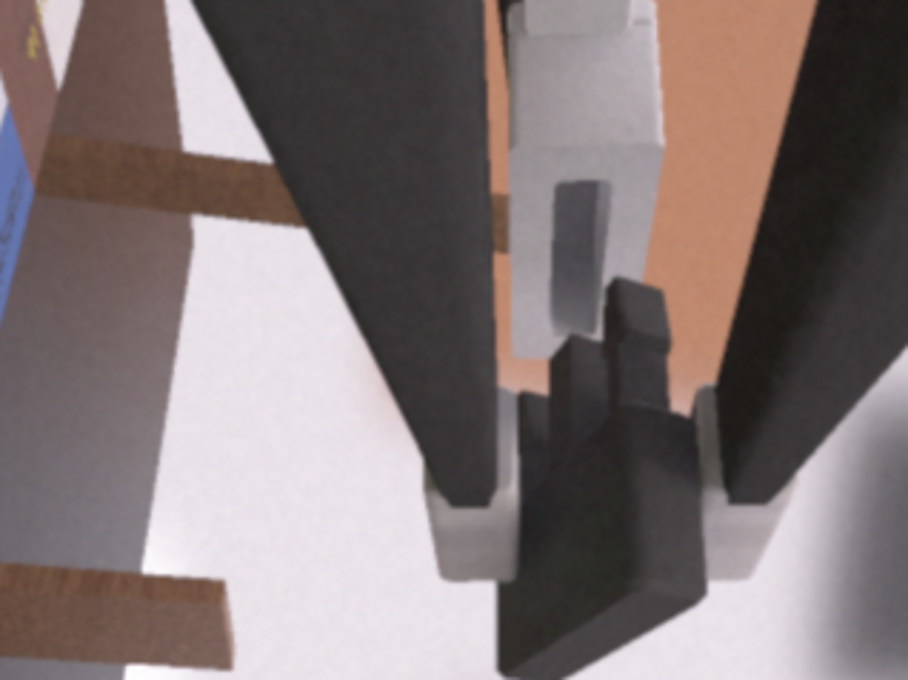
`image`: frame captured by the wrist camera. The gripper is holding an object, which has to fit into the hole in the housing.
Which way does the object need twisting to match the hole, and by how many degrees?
Counterclockwise, 25°

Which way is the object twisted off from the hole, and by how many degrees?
Clockwise, 25°

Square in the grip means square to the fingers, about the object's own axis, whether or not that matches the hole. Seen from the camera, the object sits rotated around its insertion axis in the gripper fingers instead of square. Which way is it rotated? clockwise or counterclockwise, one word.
clockwise

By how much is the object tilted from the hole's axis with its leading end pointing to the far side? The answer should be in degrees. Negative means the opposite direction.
0

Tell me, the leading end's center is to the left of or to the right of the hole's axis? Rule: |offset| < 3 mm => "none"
none

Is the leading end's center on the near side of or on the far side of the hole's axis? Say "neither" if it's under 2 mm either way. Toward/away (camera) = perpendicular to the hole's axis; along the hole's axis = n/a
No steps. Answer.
Near side

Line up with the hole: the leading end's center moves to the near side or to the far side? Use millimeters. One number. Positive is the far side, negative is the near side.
8
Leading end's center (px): (582, 350)
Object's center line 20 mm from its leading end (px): (586, 496)
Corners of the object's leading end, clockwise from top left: (615, 274), (666, 290), (555, 411), (512, 400)
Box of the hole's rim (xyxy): [548, 179, 613, 336]
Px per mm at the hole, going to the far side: 5.0
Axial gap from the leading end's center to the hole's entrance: 19 mm
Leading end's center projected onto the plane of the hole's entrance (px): (579, 224)
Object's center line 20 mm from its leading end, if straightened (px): (586, 496)
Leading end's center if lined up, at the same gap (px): (580, 387)
